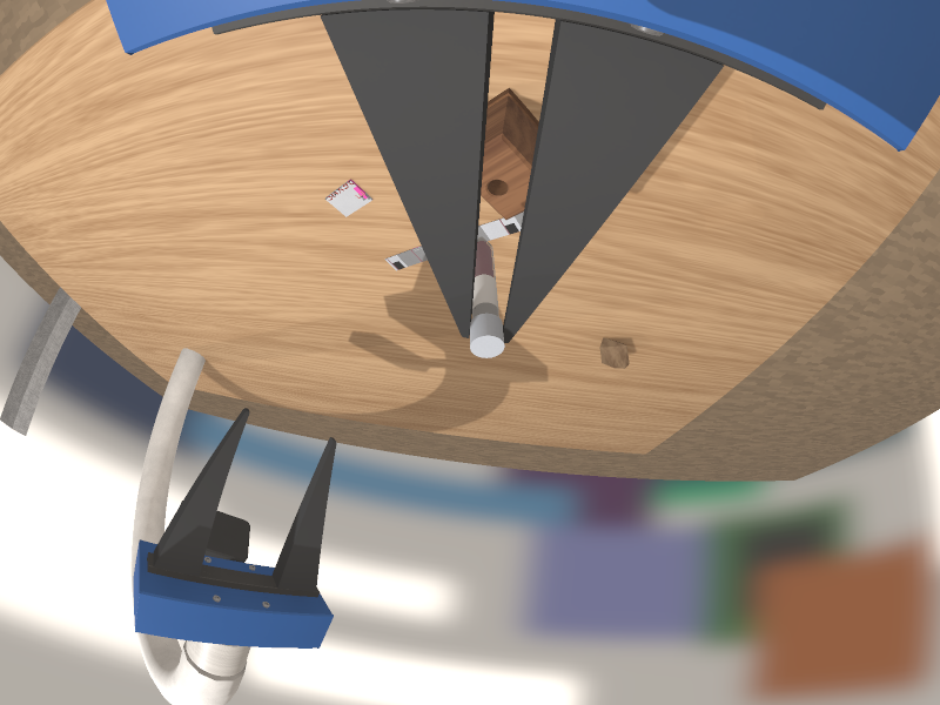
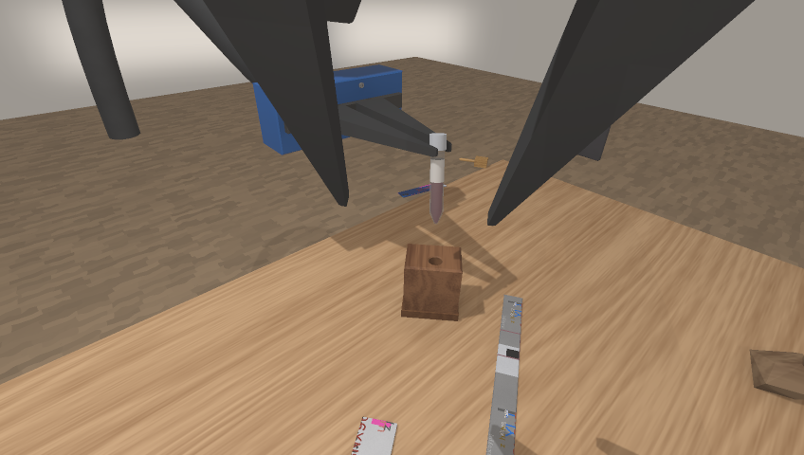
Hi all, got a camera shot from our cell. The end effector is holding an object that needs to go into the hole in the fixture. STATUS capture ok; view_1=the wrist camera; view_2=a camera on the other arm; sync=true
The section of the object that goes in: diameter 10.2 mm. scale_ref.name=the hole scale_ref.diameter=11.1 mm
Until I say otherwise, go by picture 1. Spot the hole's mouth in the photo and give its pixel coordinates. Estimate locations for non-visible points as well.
[497, 188]

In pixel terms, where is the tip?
[481, 238]

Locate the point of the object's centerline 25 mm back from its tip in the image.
[483, 271]

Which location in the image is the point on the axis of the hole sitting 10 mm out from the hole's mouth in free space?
[496, 200]

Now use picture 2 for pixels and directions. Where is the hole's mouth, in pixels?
[435, 260]

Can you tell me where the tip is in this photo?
[435, 223]

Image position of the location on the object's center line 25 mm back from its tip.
[436, 191]

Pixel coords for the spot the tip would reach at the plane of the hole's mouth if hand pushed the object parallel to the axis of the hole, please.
[432, 263]

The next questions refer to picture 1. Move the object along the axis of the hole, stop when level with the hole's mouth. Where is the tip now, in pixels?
[489, 189]

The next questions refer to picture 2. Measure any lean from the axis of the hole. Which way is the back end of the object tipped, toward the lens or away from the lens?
Away from the lens

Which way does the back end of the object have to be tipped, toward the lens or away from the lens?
Toward the lens

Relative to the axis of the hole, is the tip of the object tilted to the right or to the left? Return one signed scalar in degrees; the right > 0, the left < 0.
+3

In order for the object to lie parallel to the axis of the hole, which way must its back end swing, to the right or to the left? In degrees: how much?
right, 3 deg

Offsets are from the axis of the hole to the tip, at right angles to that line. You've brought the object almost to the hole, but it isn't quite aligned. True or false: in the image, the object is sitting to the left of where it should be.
True

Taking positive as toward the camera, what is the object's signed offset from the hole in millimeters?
+4.1 mm

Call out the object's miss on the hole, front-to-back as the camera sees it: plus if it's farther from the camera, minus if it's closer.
-4.1 mm

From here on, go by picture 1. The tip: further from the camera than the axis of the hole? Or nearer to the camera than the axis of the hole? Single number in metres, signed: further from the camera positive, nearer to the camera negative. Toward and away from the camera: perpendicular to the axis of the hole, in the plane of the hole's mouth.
+0.0014

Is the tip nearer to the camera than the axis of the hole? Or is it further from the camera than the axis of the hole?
further

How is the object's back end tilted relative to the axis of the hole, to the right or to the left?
right

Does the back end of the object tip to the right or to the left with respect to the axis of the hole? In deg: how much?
right, 7 deg

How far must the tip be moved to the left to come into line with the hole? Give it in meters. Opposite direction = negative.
-0.0043

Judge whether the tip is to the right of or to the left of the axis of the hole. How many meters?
left, 0.0043 m
